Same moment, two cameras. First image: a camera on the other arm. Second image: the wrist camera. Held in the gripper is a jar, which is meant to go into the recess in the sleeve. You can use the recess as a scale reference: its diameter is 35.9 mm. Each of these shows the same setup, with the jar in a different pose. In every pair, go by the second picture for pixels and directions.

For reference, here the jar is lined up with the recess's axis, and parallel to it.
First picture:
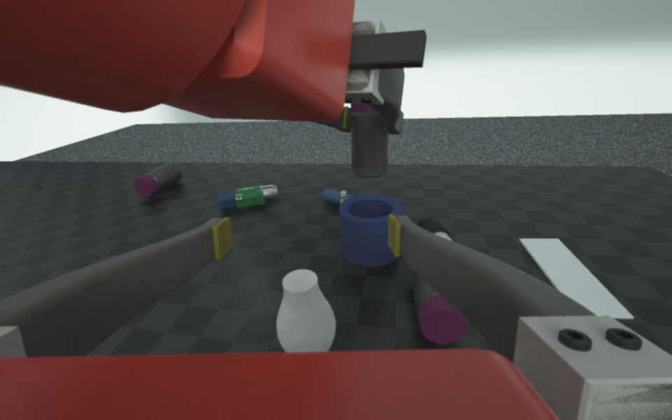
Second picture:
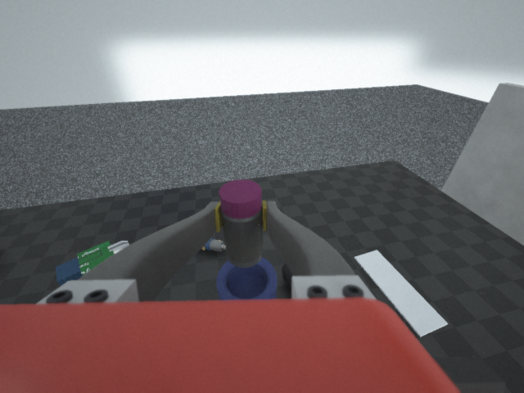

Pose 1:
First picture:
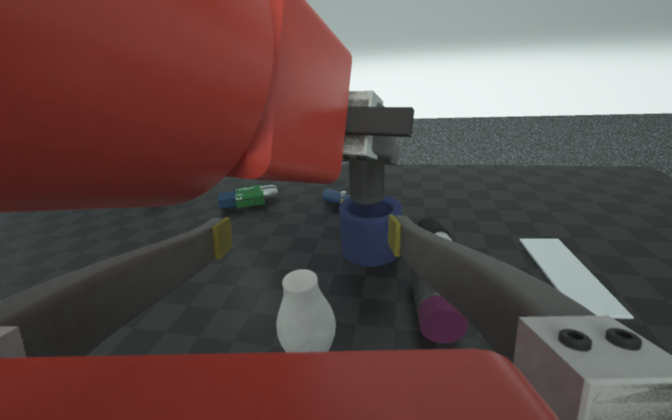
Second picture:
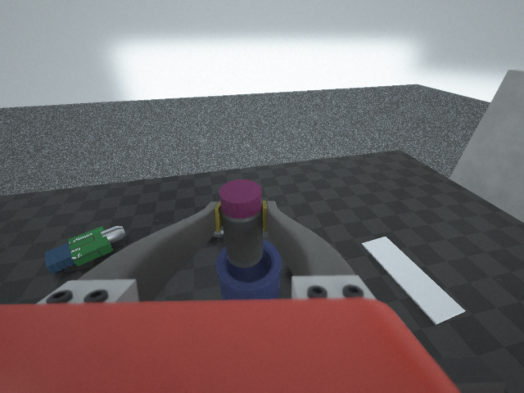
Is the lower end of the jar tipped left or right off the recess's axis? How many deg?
0°
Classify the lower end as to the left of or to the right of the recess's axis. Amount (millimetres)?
Left, 2.6 mm
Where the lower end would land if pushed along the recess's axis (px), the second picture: [245, 259]
